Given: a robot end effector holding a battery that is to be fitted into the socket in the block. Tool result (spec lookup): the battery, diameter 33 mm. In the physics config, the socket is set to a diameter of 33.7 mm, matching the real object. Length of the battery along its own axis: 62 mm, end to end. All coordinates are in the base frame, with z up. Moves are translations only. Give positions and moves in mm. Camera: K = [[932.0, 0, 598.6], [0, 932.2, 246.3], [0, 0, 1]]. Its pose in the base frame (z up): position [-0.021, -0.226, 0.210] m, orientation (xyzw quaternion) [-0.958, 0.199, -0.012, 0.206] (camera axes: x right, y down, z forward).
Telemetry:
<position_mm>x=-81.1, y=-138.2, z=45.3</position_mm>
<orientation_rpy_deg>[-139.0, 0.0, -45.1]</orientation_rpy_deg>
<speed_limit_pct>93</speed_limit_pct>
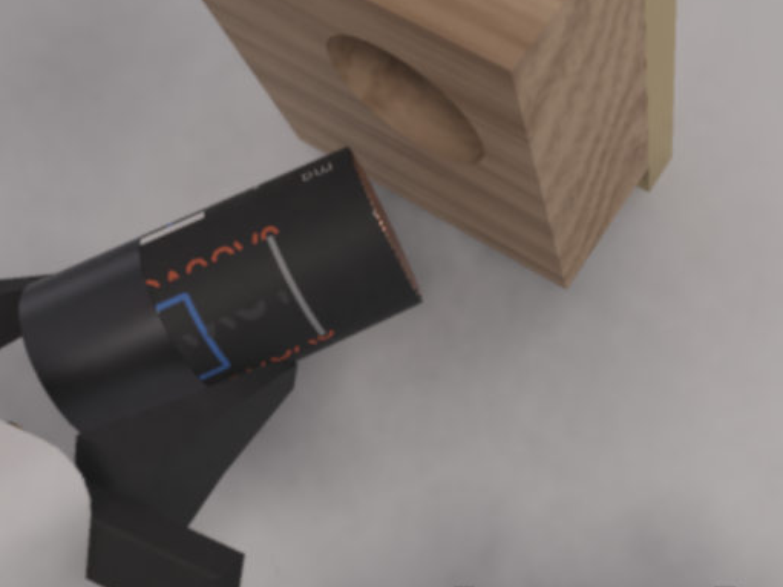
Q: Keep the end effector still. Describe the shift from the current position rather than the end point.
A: x=0.0, y=0.0, z=0.0

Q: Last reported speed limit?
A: 93%
